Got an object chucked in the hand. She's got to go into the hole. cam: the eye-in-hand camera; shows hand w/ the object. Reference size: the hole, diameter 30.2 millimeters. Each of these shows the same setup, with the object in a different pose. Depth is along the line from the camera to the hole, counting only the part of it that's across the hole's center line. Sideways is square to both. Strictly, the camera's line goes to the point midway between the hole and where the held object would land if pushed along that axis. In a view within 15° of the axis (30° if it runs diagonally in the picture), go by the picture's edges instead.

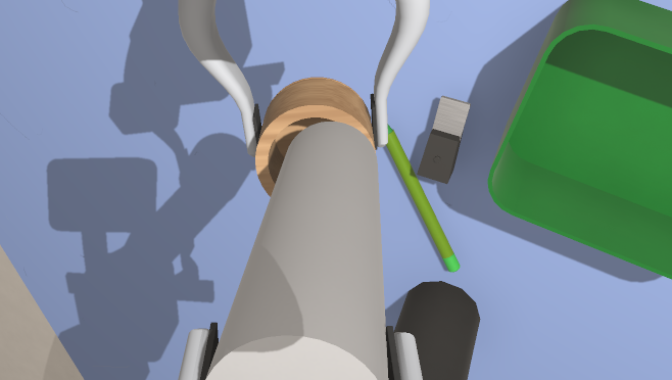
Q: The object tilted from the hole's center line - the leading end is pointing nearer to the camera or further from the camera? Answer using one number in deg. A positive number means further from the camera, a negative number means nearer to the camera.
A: 5
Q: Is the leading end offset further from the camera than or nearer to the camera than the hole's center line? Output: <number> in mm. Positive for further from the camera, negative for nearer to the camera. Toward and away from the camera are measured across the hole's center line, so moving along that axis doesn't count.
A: 0.0
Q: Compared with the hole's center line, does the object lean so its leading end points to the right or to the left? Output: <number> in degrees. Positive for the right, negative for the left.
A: 3
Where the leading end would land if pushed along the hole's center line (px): (330, 163)
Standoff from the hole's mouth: 2.7 mm

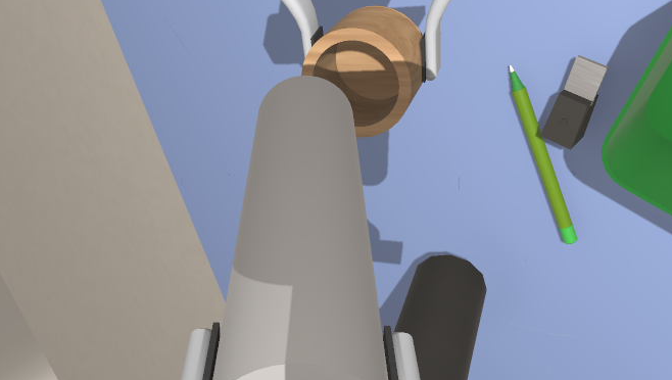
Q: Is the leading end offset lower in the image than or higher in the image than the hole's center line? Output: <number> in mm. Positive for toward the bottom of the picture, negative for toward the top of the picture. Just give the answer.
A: 1.2
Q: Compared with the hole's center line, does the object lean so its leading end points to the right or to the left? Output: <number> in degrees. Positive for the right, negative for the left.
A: -19
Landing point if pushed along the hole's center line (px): (336, 85)
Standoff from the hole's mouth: 31.4 mm

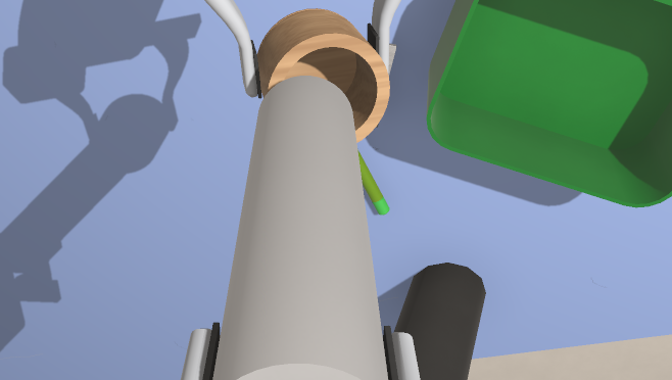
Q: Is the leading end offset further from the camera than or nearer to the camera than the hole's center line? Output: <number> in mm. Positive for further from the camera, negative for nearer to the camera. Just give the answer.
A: 1.7
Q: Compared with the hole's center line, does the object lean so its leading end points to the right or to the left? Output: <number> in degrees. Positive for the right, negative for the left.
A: 10
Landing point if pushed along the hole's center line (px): (302, 115)
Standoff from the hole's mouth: 4.5 mm

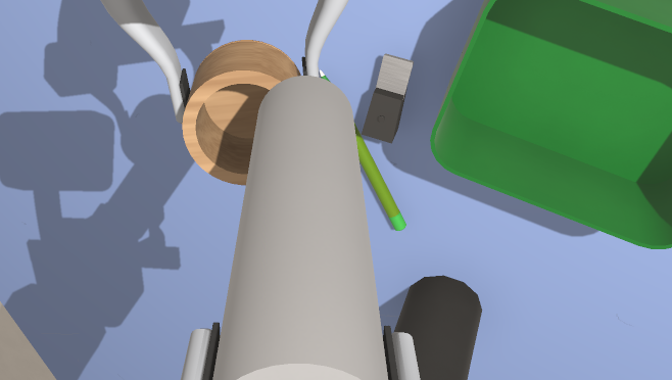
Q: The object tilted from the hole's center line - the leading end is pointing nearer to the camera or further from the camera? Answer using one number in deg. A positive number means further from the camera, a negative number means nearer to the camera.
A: 1
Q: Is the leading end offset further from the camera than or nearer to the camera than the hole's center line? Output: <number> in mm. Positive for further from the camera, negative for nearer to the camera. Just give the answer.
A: -3.6
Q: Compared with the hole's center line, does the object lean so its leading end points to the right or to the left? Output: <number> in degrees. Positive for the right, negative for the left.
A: 2
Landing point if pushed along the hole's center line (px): (305, 120)
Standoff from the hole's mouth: 0.8 mm
